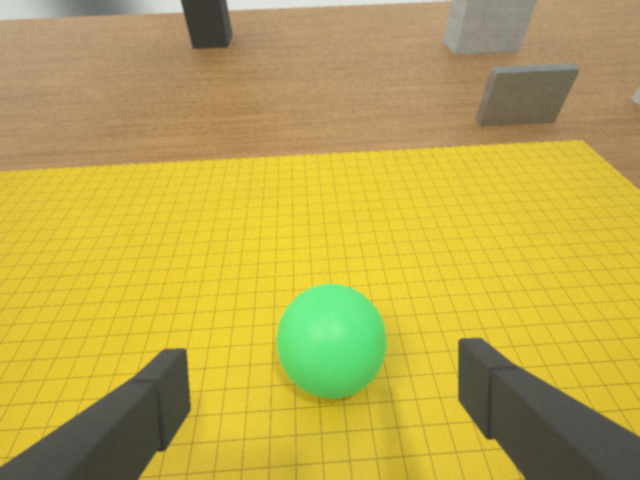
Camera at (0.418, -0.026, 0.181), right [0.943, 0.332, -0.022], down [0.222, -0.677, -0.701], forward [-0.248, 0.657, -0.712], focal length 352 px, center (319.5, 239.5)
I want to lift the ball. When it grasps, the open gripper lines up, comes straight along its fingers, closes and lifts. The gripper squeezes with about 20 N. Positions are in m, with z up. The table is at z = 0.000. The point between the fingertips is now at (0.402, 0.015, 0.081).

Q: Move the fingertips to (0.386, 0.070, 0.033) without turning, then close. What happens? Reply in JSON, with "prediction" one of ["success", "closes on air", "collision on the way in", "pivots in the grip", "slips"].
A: {"prediction": "success"}
